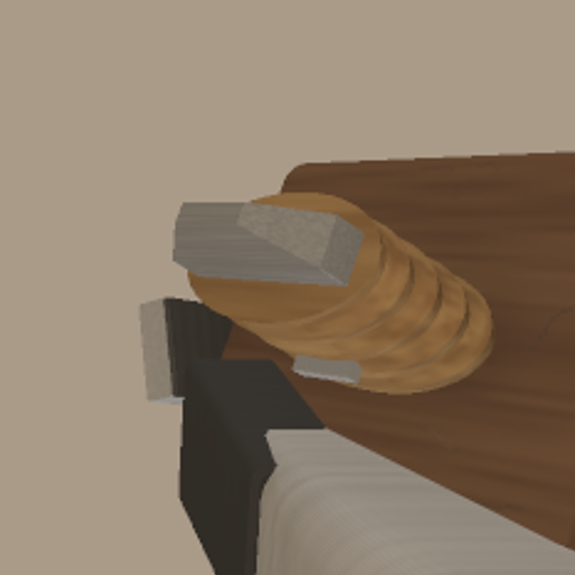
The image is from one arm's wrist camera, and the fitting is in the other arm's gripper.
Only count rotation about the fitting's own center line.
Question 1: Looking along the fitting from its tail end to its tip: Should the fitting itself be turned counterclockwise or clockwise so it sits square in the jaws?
Clockwise
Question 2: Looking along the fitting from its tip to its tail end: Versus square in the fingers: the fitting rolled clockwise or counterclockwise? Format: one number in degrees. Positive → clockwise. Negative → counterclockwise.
17
